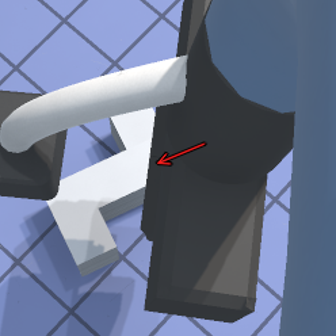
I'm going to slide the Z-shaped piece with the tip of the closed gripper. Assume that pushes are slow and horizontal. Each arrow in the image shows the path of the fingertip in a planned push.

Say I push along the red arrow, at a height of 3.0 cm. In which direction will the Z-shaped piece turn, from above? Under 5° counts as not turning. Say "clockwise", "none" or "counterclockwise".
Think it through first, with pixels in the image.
The push goes from (204, 143) to (158, 163).
In the image, it goes mostly left.
The center of mass is at (114, 187). Projected to the push's height, it's at (112, 181).
The push's line passes through the center of mass.
Pushing left, through the center of mass, slides it with almost no turn.
Answer: none
